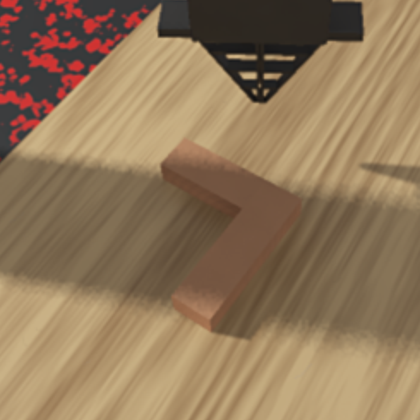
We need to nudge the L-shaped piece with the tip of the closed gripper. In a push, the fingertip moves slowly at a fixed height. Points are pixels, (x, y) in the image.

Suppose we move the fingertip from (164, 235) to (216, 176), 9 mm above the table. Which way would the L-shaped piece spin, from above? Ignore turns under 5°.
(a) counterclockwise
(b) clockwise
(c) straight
b
